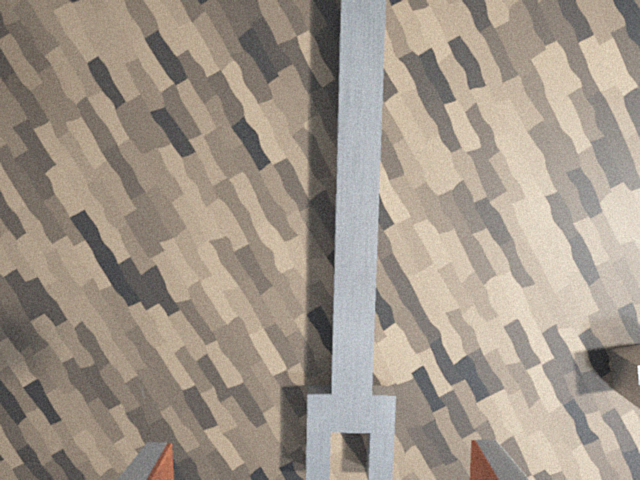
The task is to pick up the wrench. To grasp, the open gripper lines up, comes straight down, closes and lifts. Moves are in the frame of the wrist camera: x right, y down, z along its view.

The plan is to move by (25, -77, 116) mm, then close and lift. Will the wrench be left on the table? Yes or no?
No
